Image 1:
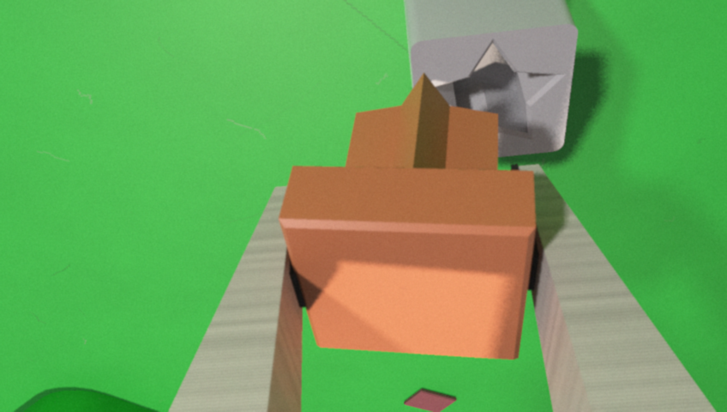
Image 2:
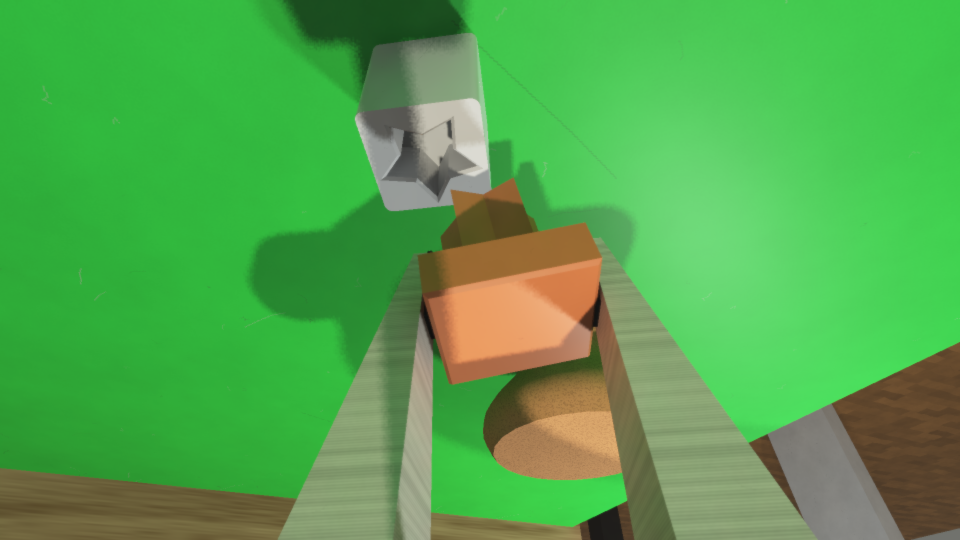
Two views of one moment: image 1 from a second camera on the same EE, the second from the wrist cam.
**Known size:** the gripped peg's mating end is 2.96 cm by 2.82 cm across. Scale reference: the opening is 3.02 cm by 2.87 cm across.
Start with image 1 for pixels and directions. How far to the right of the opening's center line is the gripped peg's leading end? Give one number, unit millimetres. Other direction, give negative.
-16

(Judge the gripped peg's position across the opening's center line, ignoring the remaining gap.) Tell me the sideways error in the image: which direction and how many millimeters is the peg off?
Left, 16 mm
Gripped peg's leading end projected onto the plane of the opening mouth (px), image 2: (484, 178)
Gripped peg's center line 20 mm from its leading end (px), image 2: (499, 263)
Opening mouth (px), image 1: (492, 100)
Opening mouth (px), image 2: (428, 160)

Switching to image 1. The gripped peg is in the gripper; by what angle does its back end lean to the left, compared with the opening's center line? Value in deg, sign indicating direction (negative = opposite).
8.6
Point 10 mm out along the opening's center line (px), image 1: (498, 128)
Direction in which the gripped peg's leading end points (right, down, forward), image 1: [0.13, -0.76, 0.64]
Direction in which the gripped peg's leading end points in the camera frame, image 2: [-0.17, -0.72, 0.67]

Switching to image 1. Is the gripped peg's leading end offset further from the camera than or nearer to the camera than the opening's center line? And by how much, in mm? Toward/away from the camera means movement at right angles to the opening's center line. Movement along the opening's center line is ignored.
Nearer, 11 mm
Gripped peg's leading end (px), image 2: (485, 216)
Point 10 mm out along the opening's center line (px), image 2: (426, 180)

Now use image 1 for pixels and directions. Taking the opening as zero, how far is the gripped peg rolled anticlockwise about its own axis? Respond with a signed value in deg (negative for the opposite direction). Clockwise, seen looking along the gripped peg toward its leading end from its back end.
-1.1
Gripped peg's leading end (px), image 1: (426, 130)
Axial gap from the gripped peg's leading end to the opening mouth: 18 mm
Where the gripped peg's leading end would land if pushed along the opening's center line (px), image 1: (420, 77)

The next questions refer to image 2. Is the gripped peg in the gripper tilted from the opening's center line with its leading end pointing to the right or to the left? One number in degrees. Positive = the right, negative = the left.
-8.4
